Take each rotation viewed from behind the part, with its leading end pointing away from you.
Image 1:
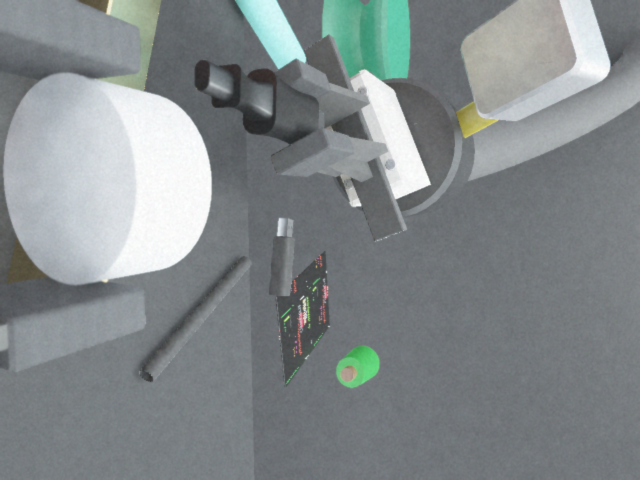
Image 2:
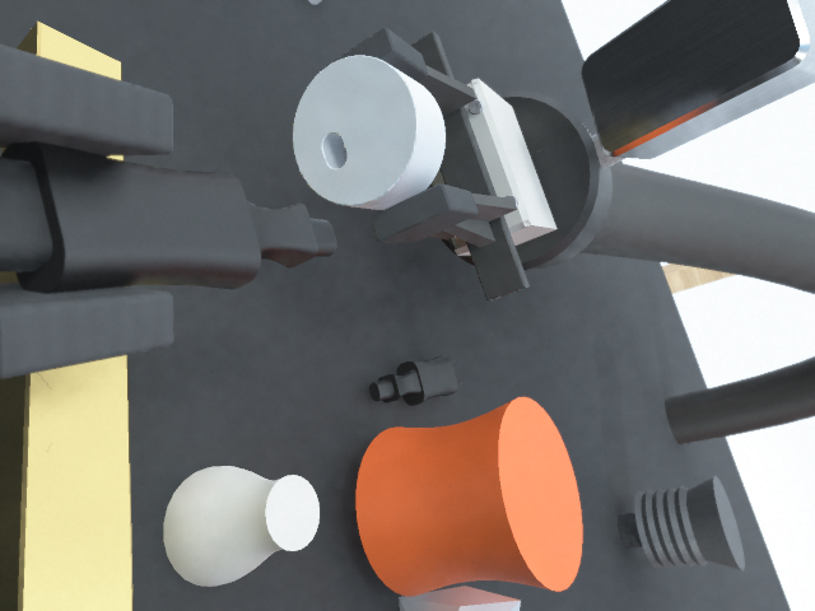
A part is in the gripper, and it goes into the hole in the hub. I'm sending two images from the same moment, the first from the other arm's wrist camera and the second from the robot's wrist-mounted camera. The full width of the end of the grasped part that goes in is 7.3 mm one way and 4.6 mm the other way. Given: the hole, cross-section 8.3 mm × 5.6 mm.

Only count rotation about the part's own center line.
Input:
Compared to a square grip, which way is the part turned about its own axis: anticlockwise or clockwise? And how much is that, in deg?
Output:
Anticlockwise, 24°
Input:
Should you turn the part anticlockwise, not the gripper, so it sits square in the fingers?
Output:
No
